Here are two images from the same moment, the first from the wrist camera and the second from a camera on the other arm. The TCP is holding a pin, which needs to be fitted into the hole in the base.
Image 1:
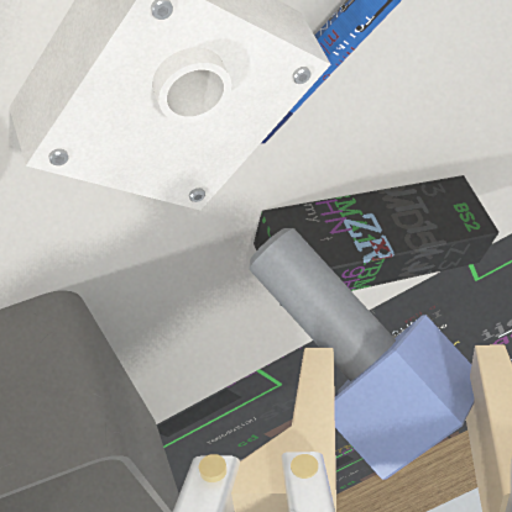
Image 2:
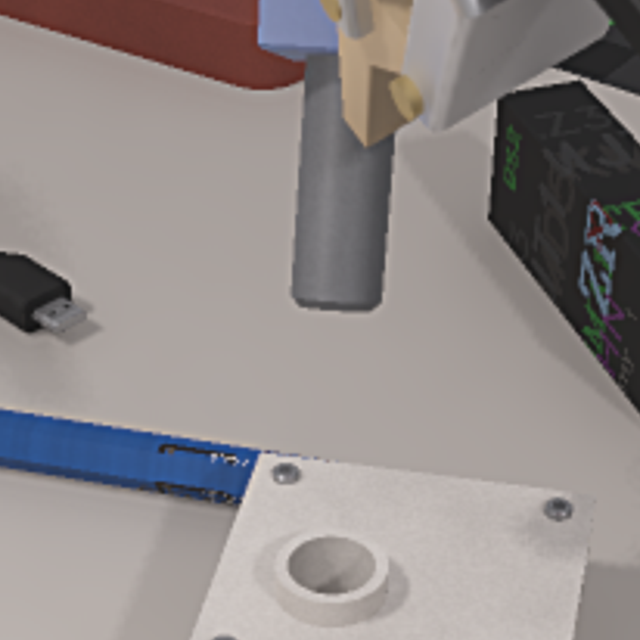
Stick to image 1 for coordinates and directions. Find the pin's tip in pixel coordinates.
[267, 245]
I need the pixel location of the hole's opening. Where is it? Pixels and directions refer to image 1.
[195, 93]
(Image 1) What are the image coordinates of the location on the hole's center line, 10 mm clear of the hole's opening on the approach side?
[209, 125]
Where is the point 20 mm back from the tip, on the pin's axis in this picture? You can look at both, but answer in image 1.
[334, 318]
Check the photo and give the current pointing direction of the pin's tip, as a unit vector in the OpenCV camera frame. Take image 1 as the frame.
[-0.67, -0.74, 0.05]
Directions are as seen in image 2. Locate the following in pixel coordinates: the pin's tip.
[335, 308]
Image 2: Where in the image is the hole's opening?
[331, 565]
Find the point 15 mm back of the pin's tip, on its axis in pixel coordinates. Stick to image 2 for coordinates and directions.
[344, 191]
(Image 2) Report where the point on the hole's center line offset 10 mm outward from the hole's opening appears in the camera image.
[332, 512]
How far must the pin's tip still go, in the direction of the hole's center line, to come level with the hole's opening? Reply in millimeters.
44 mm
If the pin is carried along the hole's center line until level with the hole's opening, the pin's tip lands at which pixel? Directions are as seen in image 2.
[331, 559]
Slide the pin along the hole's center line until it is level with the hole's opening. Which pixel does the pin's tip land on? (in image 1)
[200, 94]
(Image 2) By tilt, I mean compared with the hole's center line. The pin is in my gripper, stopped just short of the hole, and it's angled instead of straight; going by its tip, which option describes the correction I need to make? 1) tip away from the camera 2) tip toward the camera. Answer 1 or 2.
1
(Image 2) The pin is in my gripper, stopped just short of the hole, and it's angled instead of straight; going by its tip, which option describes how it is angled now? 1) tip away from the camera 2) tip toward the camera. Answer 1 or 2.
2
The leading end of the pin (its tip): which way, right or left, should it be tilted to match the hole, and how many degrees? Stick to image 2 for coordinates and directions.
Right, 3°
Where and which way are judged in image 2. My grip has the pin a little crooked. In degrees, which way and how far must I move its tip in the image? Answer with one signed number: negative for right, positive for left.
-3°
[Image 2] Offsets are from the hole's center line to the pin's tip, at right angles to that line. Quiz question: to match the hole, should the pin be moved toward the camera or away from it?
Toward it
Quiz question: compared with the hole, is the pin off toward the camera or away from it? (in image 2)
Away from it
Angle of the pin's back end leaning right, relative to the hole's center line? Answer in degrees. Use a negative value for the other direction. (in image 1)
18
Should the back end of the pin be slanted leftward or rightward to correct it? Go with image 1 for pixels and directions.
It should be slanted leftward.
